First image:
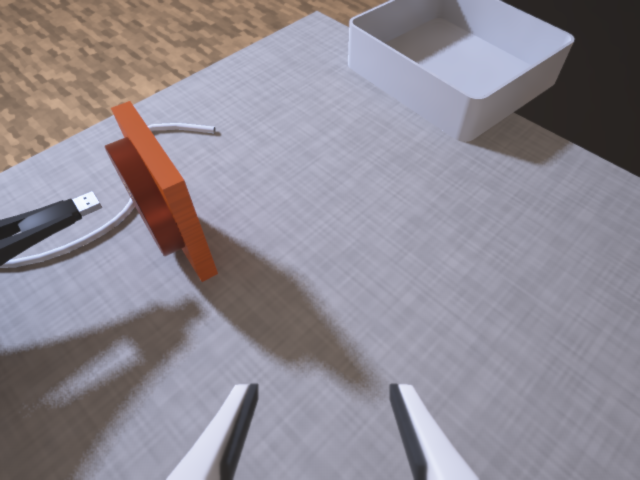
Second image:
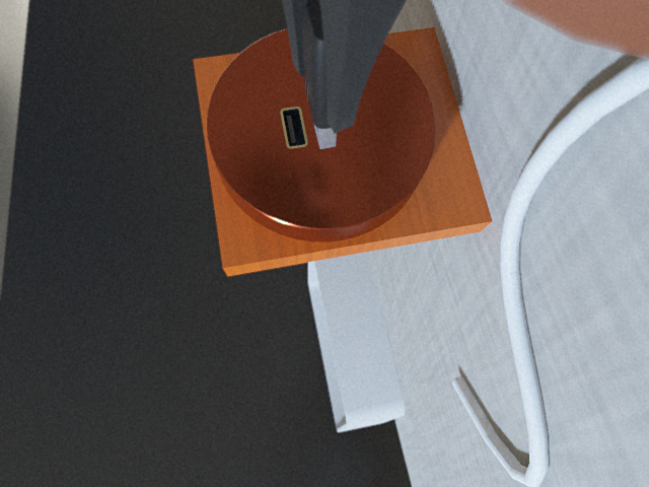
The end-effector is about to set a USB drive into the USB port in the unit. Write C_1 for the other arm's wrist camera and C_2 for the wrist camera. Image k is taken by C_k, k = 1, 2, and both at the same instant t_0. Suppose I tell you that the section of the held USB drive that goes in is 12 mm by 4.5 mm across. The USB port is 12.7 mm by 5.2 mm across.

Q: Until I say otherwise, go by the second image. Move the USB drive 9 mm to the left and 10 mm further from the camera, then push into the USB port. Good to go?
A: No. Tilt the USB drive's tail end 3° to the right, pivoting on its leading end. Then make that move, and guide it straight in.
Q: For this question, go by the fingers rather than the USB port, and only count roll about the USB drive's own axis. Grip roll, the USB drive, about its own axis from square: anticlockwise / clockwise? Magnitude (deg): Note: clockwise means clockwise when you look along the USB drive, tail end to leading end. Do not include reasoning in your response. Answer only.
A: 15° clockwise
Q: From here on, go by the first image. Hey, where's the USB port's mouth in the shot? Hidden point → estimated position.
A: x=128, y=191
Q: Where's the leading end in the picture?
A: x=97, y=199
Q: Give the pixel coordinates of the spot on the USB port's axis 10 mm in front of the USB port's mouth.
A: x=111, y=199
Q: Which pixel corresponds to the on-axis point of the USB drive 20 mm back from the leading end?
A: x=62, y=214
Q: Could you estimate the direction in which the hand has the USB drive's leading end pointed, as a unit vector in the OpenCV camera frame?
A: [0.80, -0.46, 0.39]
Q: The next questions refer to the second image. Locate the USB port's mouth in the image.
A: x=293, y=127
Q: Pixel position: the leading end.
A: x=323, y=129
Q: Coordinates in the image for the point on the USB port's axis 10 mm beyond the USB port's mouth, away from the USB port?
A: x=293, y=110
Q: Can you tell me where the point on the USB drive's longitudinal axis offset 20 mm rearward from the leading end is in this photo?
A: x=323, y=85
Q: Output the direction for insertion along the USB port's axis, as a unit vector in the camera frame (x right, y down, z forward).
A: [-0.05, 0.28, 0.96]
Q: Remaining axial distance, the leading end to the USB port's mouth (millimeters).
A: 17 mm
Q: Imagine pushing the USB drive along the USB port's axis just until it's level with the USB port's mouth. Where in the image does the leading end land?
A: x=320, y=156
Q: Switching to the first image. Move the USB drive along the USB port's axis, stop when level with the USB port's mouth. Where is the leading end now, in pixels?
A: x=125, y=187
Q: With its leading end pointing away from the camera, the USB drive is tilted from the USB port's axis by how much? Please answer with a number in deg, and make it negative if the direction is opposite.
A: 3
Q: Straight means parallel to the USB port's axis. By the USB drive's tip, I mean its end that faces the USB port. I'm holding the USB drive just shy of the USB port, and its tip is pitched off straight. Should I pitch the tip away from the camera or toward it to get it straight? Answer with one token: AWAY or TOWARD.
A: TOWARD
